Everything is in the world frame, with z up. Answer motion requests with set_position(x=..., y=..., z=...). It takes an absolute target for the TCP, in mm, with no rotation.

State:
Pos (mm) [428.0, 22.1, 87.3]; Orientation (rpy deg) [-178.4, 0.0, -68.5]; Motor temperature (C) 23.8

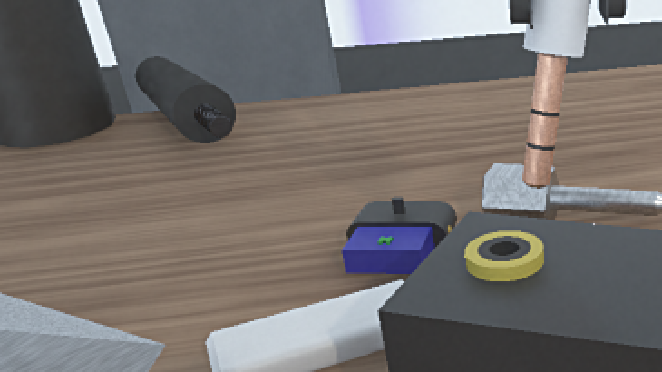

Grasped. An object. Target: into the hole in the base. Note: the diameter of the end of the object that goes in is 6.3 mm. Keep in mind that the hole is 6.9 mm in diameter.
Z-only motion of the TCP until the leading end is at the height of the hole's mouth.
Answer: set_position(x=428.0, y=22.1, z=75.7)

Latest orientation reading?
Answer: [-178.4, 0.0, -68.5]

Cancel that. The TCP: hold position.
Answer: set_position(x=428.0, y=22.1, z=87.3)
